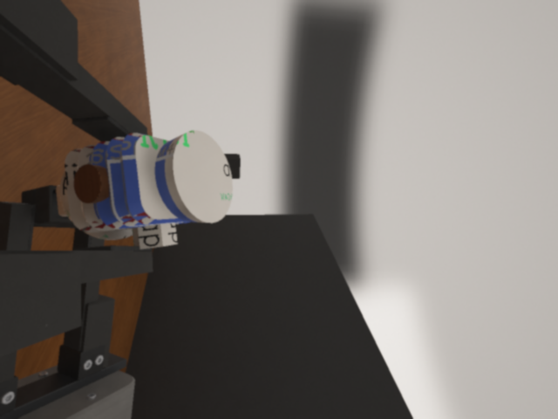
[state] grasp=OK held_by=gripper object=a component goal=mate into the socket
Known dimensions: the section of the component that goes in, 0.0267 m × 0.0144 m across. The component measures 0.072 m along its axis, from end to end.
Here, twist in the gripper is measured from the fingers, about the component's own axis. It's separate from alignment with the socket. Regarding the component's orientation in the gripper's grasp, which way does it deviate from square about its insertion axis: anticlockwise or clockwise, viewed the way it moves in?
Anticlockwise

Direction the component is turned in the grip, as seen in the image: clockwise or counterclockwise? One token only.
counterclockwise

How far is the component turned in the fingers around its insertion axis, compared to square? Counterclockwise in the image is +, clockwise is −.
5.8°

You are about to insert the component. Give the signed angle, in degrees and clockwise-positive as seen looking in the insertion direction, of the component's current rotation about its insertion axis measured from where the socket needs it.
-5.8°

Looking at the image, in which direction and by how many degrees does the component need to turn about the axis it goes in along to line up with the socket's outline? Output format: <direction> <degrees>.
clockwise 5.8

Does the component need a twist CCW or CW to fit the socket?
It needs a 5.8° twist CW.

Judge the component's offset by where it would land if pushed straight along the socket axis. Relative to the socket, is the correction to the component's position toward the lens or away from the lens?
Away from the lens
